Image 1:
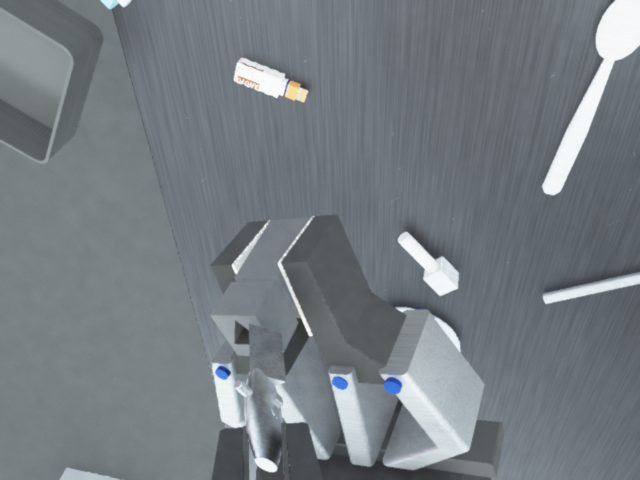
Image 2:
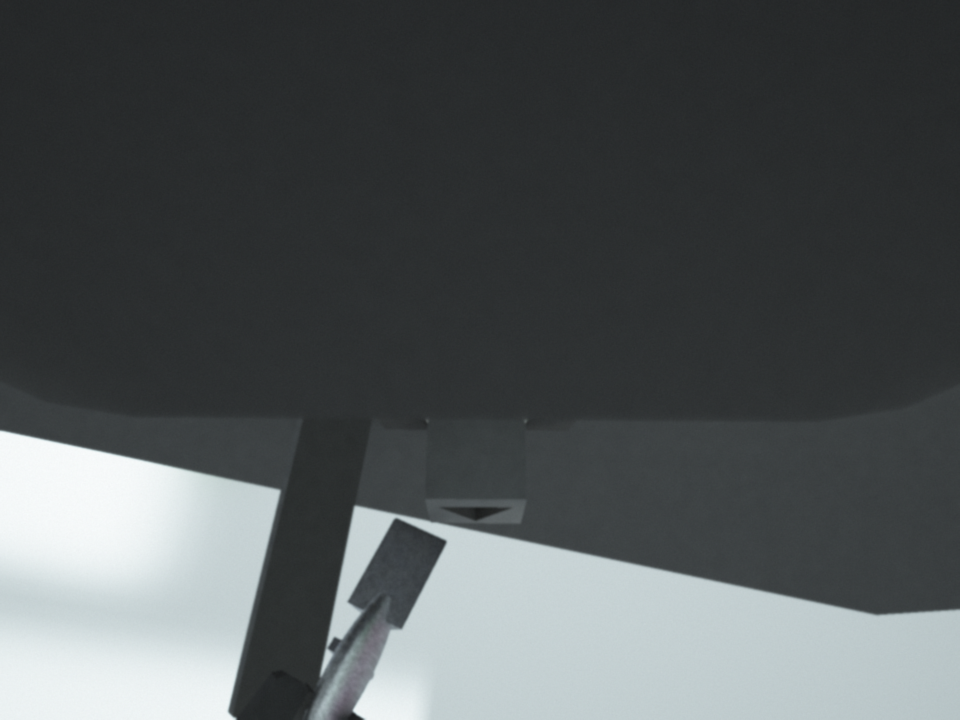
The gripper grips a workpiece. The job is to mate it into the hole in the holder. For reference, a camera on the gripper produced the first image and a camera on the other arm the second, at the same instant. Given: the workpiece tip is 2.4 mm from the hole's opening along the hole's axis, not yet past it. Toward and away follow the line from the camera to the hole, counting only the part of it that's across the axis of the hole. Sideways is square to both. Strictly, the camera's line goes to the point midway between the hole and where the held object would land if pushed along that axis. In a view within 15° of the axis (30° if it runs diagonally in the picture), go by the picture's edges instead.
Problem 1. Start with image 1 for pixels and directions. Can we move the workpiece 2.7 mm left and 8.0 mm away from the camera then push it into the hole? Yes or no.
No. Swing the workpiece's tail end 23° left and 13° away from the camera, pivoting on its tip. Twist it 5° clockwise, as seen from its tail end. Then make that move, and slide it straight in.
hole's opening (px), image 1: (246, 336)
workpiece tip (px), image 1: (260, 334)
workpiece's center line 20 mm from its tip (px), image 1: (263, 411)
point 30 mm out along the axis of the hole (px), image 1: (183, 448)
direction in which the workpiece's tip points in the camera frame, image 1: [-0.11, -0.65, 0.75]
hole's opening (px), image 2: (475, 512)
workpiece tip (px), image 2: (423, 534)
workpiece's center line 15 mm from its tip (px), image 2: (370, 632)
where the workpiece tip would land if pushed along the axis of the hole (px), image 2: (423, 517)
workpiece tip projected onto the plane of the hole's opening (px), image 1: (264, 326)
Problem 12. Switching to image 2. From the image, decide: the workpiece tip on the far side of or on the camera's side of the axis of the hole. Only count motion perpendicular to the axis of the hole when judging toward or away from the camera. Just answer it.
far side
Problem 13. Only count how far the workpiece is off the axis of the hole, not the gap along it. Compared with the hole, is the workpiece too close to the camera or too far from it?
Too far
